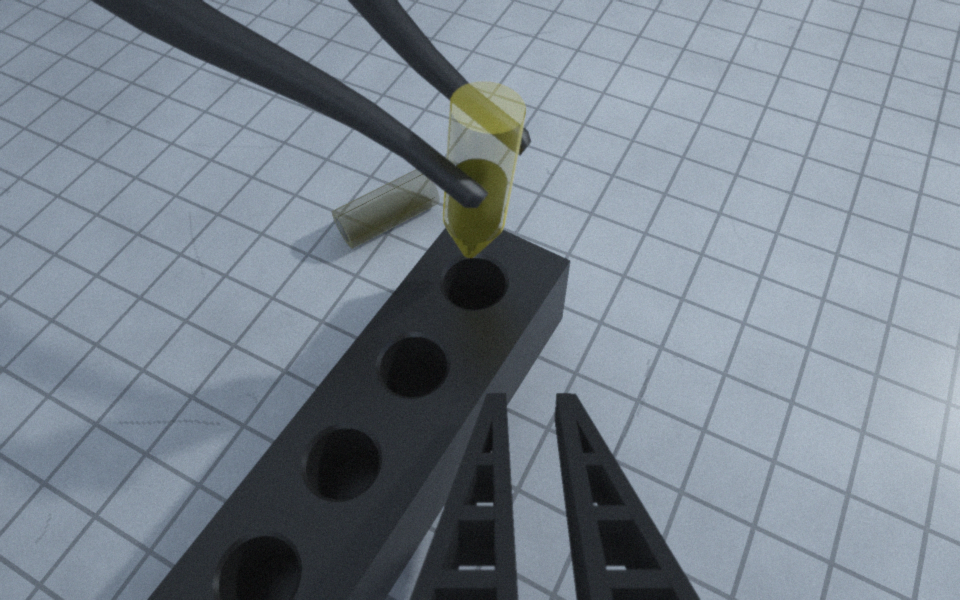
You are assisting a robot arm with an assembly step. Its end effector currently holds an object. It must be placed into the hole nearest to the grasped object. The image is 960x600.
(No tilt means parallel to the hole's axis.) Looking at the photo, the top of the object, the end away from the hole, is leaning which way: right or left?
right
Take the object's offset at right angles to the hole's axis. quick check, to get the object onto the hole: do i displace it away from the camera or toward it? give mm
toward the camera, 3 mm
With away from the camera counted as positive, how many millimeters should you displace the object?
-3 mm
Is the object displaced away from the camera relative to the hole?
Yes
